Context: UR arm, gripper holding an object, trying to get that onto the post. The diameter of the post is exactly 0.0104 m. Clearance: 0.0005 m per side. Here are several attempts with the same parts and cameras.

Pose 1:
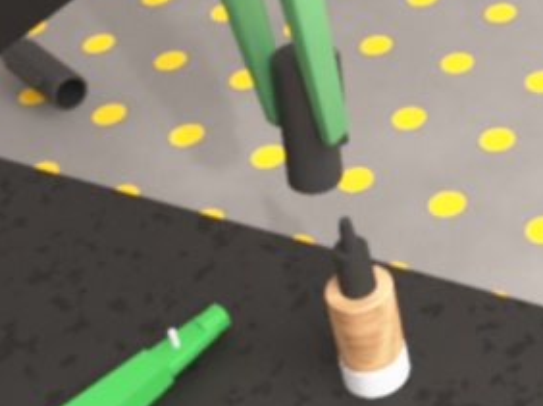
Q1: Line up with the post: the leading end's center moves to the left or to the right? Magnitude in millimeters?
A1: Right, 4.9 mm

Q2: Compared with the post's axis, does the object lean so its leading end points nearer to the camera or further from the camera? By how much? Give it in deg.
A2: Nearer, 1°

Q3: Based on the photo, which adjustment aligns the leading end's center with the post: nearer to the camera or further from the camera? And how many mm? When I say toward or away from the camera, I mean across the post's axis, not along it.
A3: Further, 1.2 mm
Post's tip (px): (344, 220)
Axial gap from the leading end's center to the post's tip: 16.8 mm

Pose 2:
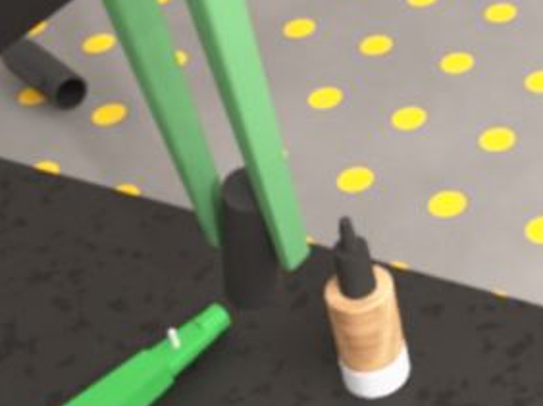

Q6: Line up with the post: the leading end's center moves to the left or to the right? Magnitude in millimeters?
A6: Right, 25.9 mm

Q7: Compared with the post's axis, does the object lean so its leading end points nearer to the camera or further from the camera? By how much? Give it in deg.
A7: Further, 12°

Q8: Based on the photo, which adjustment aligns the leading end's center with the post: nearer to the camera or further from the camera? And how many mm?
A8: Further, 18.3 mm
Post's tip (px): (344, 220)
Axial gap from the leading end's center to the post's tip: 2.3 mm

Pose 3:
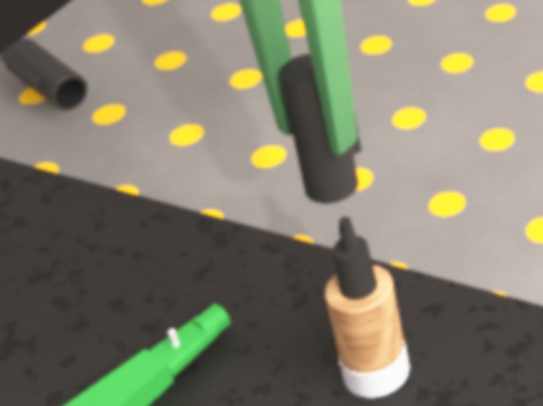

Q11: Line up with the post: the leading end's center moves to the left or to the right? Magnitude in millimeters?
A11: Right, 1.3 mm

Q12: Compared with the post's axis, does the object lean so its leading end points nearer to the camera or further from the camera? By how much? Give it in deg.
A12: Nearer, 3°

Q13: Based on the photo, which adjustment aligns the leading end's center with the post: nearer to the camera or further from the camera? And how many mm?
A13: Nearer, 4.0 mm
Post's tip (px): (344, 220)
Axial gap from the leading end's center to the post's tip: 8.4 mm

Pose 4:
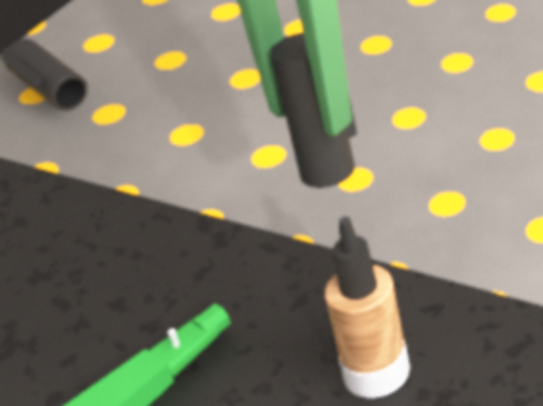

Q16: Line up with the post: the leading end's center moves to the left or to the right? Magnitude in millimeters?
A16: Right, 1.6 mm

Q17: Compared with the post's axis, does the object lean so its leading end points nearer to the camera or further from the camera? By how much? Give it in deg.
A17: Nearer, 6°

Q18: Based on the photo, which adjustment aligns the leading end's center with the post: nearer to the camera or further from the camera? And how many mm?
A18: Further, 1.3 mm
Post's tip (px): (344, 220)
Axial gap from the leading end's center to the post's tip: 17.8 mm

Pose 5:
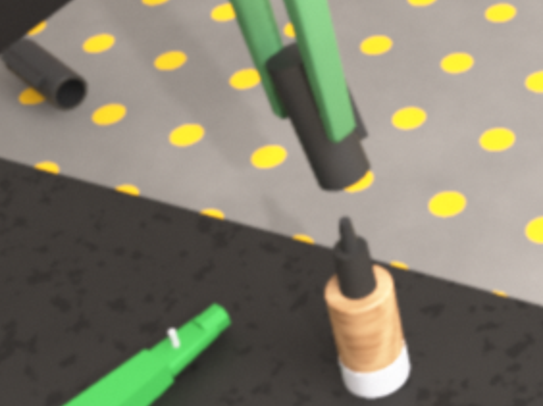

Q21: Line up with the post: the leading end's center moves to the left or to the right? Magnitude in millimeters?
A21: Left, 2.4 mm

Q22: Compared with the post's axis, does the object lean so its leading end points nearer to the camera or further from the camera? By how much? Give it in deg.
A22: Nearer, 10°

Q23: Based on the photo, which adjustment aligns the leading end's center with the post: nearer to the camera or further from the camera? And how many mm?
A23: Nearer, 1.9 mm
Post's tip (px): (344, 220)
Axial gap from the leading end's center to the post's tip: 13.0 mm

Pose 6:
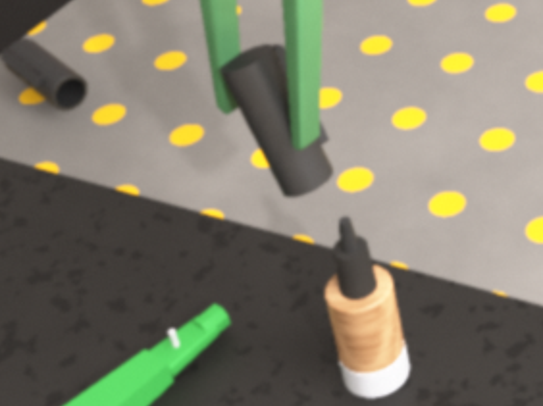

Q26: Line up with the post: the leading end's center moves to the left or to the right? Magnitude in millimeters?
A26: Right, 6.9 mm

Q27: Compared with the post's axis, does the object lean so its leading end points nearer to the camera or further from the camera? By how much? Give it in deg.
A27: Nearer, 17°

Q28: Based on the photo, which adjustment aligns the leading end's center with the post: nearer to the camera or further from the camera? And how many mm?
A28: Nearer, 2.6 mm
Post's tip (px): (344, 220)
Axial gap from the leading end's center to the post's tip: 13.0 mm
